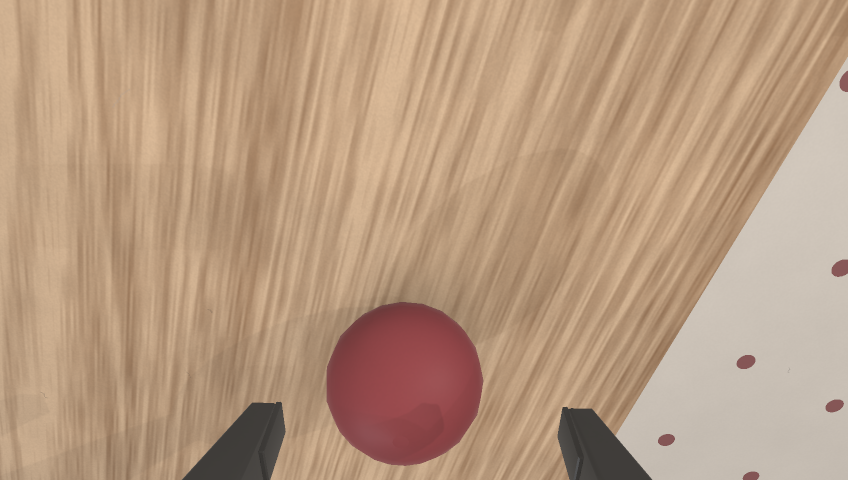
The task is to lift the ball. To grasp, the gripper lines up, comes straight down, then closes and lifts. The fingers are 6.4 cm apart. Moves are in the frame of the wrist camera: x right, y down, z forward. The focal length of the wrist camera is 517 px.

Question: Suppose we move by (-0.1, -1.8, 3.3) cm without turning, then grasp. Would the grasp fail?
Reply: Yes

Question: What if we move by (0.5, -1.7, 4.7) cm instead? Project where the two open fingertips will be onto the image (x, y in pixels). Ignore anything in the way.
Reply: (339, 314) and (538, 318)

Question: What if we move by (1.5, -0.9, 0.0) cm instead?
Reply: (349, 376) and (625, 381)

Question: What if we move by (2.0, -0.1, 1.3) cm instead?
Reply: (377, 395) and (625, 400)

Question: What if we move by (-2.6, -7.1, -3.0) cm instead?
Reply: (86, 65) and (453, 71)
